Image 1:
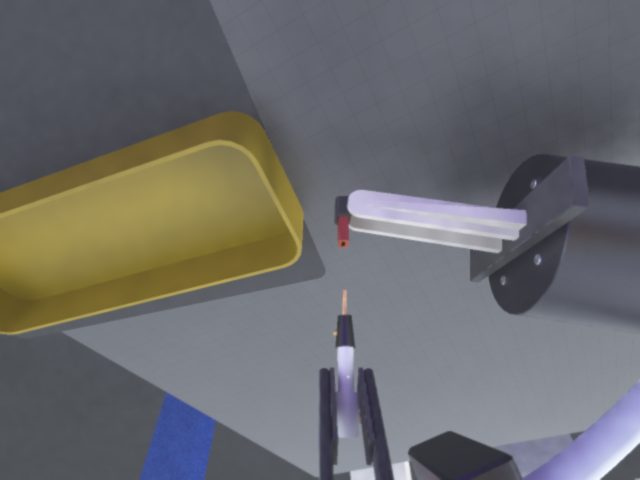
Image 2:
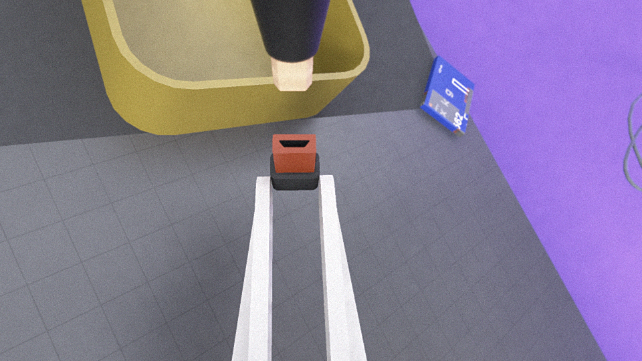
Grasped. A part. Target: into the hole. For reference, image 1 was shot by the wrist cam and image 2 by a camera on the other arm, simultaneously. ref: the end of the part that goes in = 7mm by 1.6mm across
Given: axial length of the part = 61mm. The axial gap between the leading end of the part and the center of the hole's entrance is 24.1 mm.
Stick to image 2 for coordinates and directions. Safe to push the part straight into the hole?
Yes. It's lined up and straight, so guide it straight in.
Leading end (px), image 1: [344, 291]
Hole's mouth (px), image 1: [343, 244]
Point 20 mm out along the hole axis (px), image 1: [344, 282]
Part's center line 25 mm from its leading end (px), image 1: [345, 345]
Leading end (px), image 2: [292, 87]
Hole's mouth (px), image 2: [294, 143]
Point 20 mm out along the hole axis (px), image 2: [293, 99]
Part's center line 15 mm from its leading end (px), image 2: [291, 30]
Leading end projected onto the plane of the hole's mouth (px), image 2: [294, 143]
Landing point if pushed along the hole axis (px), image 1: [343, 244]
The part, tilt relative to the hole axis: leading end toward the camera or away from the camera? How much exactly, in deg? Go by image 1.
0°
